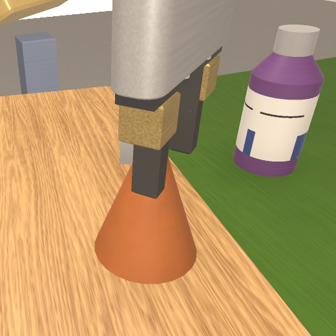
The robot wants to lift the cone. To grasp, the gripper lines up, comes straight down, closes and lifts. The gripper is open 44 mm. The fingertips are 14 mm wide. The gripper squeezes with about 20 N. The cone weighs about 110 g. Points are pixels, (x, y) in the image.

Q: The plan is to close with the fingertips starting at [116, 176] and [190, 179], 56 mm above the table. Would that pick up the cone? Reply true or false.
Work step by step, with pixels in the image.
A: Way in: clear.
The fingers overlap it by 34 mm from their tips.
Width at the pads: 27 mm
Once gripped, the pads press on it about 20° from head-on.
Weight: about 110 g
Center of mass: [147, 218], 0 mm horizontally from the middle of where it's gripped
The pads can hold that.
Answer: true
